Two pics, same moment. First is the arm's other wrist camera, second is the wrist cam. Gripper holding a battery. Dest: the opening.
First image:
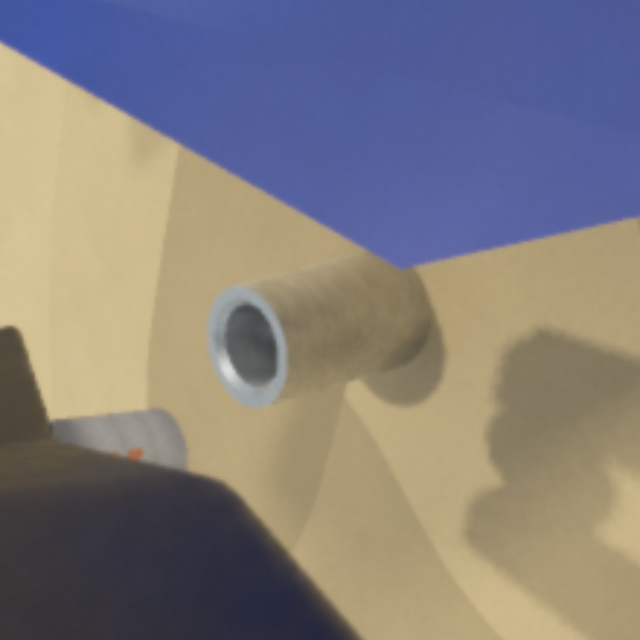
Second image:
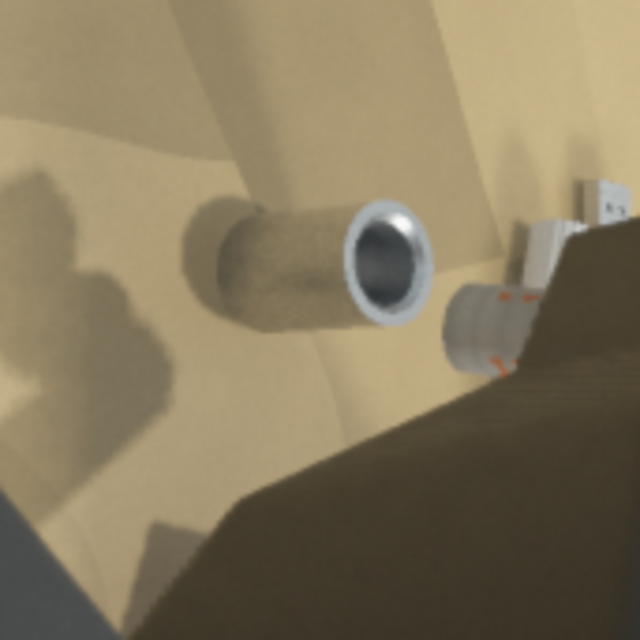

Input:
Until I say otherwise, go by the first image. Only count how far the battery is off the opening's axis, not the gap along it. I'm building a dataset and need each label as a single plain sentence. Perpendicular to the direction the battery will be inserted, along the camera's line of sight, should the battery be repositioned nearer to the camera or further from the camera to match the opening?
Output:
It should be repositioned further from the camera.
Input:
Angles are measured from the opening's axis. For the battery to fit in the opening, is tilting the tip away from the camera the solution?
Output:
No
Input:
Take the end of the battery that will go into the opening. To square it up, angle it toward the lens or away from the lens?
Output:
Toward the lens
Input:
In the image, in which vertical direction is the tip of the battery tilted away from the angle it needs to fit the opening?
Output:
Down
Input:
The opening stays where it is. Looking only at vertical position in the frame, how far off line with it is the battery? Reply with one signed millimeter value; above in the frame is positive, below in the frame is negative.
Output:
-10.0 mm
